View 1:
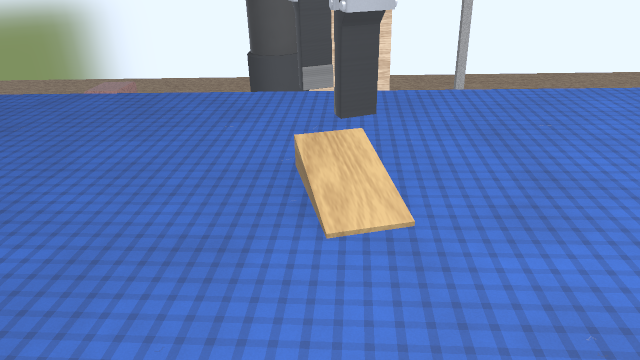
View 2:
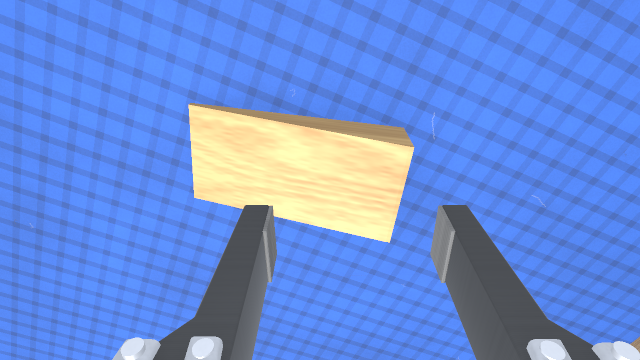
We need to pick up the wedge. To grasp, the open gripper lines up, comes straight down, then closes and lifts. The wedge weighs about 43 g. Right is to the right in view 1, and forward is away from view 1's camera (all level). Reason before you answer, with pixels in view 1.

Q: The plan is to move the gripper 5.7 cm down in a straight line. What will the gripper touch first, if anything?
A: Path of the gripper's tip: (333, 99) to (335, 178)
Height above the table: 5.5 cm to -0.2 cm
After 4.3 cm, a finger hits the wedge at (367, 172).
Answer: The wedge
